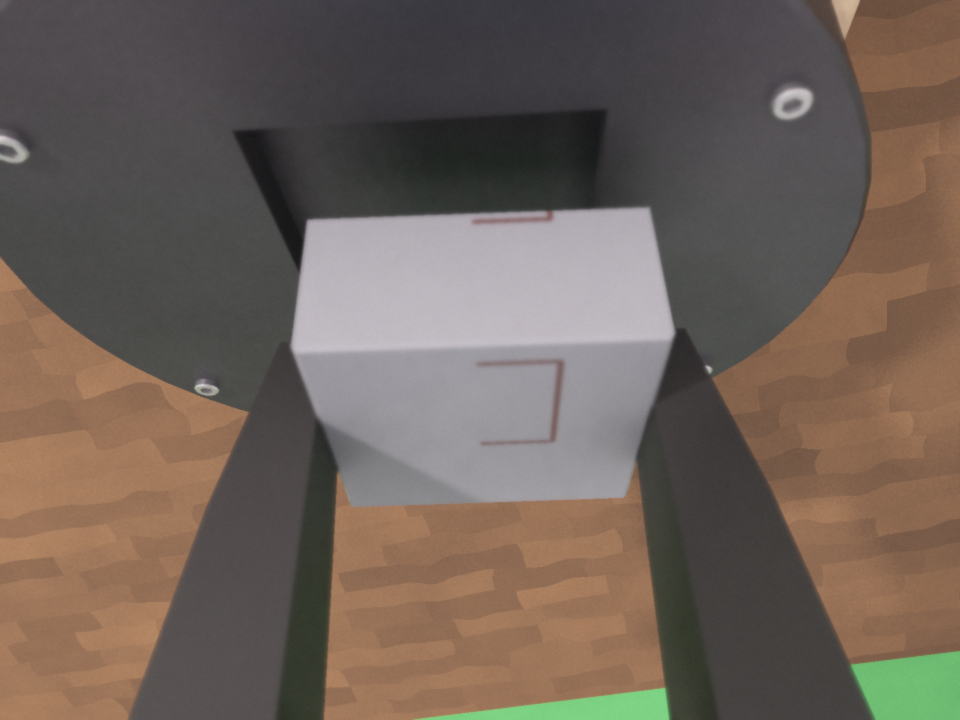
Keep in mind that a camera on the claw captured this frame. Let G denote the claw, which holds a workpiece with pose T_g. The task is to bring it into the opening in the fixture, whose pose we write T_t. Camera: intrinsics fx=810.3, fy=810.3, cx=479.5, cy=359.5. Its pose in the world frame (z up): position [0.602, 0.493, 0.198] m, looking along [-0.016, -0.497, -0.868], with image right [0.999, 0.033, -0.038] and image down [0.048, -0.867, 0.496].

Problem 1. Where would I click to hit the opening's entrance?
[439, 235]
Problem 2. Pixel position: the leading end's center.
[481, 314]
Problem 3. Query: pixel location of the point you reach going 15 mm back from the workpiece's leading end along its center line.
[484, 391]
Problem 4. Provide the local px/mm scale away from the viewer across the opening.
3.7
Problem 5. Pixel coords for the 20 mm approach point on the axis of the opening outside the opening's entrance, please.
[436, 341]
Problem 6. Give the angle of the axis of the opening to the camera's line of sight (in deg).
53
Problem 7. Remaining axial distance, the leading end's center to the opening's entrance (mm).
11.1 mm
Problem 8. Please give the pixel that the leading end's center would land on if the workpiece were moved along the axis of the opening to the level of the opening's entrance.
[481, 259]
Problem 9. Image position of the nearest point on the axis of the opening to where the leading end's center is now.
[438, 292]
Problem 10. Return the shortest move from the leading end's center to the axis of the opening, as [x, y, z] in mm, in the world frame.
[-7.0, 5.4, 3.7]
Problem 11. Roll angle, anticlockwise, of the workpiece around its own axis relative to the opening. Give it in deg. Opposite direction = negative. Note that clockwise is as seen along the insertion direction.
-3
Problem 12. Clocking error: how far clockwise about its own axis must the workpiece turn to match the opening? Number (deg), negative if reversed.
-3
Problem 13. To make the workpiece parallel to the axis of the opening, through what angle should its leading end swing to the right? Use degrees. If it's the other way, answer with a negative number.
1
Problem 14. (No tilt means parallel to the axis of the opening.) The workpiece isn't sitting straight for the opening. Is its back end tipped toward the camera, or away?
Toward
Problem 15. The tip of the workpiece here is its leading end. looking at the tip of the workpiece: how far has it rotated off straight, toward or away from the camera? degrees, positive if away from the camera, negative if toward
+6°
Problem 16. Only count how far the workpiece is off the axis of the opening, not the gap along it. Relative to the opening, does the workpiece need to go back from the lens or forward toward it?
Forward toward the lens, 6.5 mm.
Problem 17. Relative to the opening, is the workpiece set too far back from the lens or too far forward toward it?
Too far back from the lens, 6.5 mm.
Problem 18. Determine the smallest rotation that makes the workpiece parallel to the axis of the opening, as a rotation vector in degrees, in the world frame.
[6, -1, -1]
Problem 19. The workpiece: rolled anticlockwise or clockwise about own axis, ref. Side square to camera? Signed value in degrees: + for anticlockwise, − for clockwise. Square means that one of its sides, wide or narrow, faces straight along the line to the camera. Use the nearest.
0
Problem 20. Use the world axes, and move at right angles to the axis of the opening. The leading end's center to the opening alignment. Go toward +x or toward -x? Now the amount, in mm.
7.0 mm -x
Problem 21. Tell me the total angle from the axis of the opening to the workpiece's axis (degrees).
6
